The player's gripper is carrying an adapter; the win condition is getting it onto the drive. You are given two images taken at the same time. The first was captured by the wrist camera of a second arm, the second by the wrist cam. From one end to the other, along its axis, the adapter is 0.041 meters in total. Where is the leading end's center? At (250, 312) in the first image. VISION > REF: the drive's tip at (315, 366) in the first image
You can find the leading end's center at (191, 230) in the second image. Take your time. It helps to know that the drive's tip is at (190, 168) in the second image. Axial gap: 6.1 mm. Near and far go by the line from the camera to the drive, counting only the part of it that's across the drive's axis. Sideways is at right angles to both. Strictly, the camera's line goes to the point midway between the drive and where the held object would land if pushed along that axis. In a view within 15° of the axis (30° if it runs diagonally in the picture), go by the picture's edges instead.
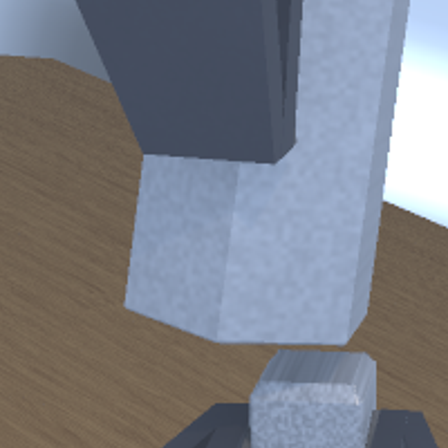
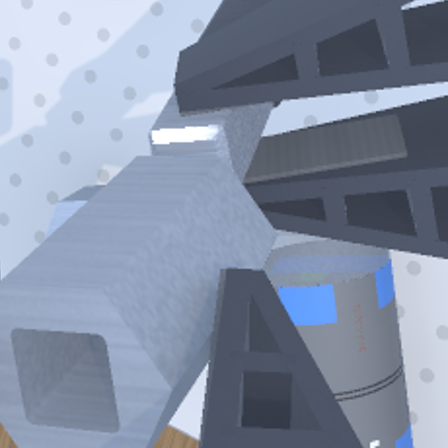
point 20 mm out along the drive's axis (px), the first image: (314, 195)
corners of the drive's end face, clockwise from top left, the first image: (278, 348), (367, 351), (355, 386), (259, 382)
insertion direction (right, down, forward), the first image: [-0.01, 0.99, 0.15]
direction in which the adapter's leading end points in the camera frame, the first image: [-0.14, 0.99, 0.05]
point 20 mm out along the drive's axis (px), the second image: (155, 239)
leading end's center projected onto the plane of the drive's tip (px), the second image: (200, 209)
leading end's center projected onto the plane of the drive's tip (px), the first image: (250, 364)

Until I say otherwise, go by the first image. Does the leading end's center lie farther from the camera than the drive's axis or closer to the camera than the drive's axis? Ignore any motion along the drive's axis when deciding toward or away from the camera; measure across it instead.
farther

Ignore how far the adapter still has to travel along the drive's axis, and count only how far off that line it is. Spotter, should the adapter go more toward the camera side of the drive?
Yes

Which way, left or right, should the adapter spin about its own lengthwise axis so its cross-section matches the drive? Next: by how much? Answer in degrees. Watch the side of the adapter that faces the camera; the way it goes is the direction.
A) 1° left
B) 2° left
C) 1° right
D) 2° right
D

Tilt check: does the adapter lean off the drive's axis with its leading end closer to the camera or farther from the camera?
closer

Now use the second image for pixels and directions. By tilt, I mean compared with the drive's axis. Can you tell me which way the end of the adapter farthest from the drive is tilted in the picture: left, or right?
Left

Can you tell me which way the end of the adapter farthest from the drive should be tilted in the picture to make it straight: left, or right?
Right
